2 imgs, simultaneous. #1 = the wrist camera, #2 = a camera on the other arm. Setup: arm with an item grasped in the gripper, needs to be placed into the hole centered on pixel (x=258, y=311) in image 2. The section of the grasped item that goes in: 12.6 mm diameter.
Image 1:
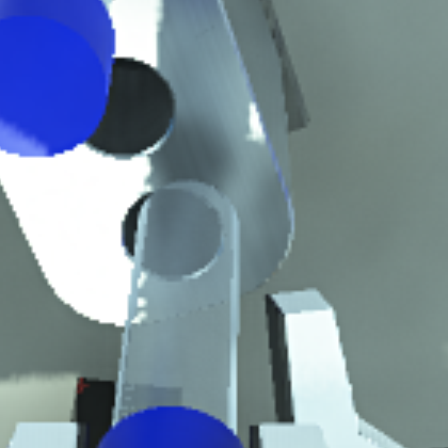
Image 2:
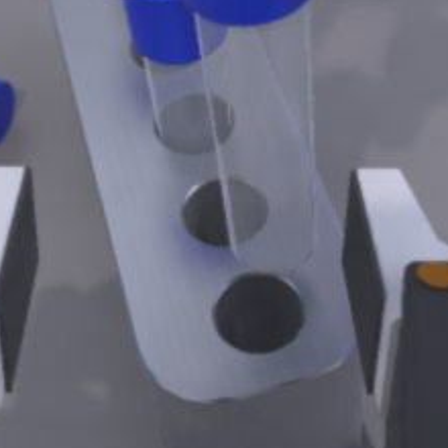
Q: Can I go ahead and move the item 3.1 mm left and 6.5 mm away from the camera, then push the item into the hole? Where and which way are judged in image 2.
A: No. That move goes the wrong way. Shift the item 3.1 mm left and 6.5 mm toward the camera. Then guide it straight in.
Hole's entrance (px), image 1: [172, 235]
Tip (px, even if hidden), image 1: [188, 222]
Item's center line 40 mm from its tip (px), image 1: [176, 402]
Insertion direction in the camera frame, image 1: [0.02, -0.59, 0.81]
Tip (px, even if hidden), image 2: [273, 240]
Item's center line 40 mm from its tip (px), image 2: [255, 50]
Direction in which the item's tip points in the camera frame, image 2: [0.11, 0.60, 0.79]
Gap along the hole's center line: 9.1 mm
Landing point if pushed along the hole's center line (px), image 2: [276, 272]
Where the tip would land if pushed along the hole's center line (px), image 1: [189, 189]
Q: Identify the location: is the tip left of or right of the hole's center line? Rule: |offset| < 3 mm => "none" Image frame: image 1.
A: none
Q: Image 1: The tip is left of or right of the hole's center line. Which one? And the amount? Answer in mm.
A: Right, 2.0 mm
